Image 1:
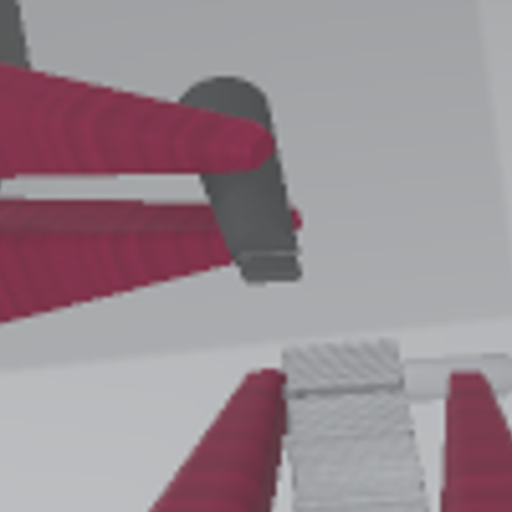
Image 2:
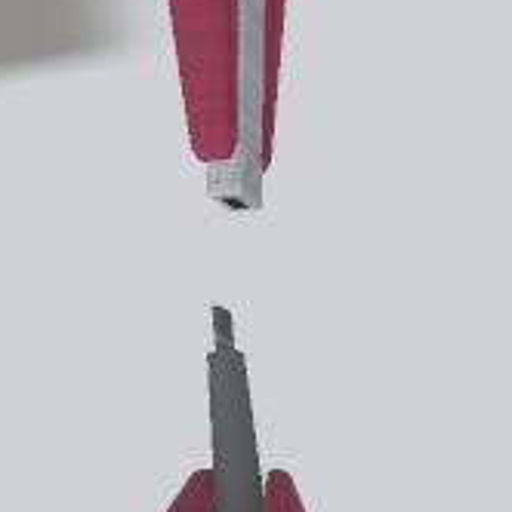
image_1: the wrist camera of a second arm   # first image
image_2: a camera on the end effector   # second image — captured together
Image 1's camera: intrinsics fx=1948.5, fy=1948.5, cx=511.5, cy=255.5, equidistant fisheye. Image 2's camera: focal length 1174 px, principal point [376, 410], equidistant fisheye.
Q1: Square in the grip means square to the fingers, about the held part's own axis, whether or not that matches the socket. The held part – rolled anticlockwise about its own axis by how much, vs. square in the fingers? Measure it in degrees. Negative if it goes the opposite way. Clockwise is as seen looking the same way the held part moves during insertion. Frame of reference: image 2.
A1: 17
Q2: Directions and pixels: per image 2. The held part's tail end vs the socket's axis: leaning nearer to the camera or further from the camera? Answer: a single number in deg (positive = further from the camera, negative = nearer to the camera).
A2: -6
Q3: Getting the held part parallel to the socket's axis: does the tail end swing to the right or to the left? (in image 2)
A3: Left
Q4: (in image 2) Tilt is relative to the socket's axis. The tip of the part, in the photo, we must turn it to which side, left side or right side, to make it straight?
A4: right
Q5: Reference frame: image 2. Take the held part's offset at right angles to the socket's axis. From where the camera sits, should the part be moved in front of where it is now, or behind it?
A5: behind
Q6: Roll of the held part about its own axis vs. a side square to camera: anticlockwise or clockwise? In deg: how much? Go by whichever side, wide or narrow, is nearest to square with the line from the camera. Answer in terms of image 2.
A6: Hard to tell from this view: somewhere between 11° anticlockwise and 47° anticlockwise. I'd look again from closer, or from another side.
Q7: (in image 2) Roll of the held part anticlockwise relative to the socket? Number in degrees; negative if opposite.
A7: 2
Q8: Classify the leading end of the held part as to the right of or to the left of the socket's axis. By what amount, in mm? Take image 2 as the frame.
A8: Left, 2 mm
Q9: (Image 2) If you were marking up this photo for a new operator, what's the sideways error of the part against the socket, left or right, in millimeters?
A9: Left, 2 mm
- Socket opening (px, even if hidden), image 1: [339, 366]
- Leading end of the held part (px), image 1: [272, 277]
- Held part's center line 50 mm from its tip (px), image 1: [224, 118]
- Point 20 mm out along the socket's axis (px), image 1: [323, 251]
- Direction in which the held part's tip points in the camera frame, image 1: [0.22, 0.34, -0.91]
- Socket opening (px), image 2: [234, 203]
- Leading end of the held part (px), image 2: [221, 309]
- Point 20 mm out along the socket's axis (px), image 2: [233, 346]
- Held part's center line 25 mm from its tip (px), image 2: [239, 497]
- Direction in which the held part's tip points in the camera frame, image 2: [-0.12, -0.98, 0.18]
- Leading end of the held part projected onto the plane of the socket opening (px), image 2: [222, 194]
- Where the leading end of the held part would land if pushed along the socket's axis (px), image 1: [281, 369]
